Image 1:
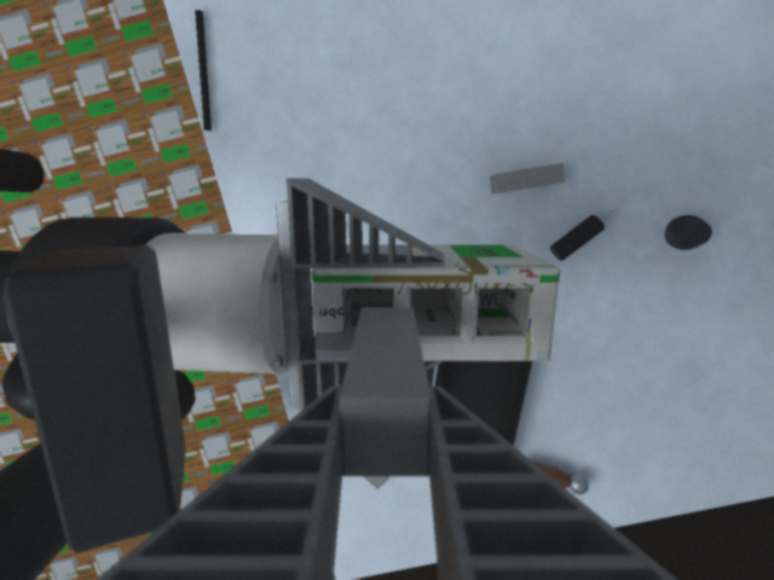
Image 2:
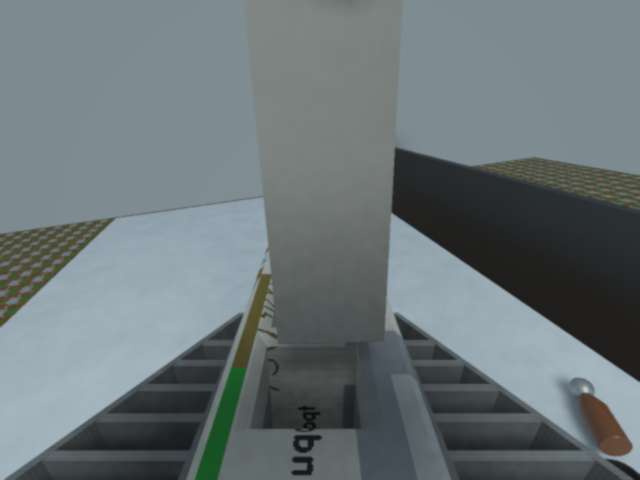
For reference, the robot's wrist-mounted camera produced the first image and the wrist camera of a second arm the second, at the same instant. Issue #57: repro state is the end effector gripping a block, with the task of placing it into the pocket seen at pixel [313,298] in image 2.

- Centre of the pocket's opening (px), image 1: (436, 314)
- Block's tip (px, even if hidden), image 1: (387, 331)
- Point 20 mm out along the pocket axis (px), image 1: (443, 333)
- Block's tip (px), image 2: (329, 314)
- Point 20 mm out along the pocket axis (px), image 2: (312, 227)
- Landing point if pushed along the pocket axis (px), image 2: (329, 348)
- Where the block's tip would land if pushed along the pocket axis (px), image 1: (387, 323)
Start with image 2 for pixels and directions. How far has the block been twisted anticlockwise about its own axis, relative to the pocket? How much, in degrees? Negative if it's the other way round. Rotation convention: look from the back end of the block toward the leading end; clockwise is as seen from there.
0
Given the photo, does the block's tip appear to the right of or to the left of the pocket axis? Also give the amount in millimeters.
Right, 3.7 mm
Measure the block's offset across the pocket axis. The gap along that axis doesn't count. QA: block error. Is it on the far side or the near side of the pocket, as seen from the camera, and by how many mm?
Near side, 19.0 mm
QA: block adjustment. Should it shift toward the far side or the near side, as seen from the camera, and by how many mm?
Far side, 19.0 mm
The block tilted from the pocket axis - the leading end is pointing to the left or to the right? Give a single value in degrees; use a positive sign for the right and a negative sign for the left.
+2
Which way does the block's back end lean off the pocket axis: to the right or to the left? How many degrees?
Left, 2°
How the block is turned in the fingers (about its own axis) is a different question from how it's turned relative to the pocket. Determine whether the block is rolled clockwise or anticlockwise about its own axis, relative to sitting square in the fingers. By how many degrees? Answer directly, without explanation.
0°
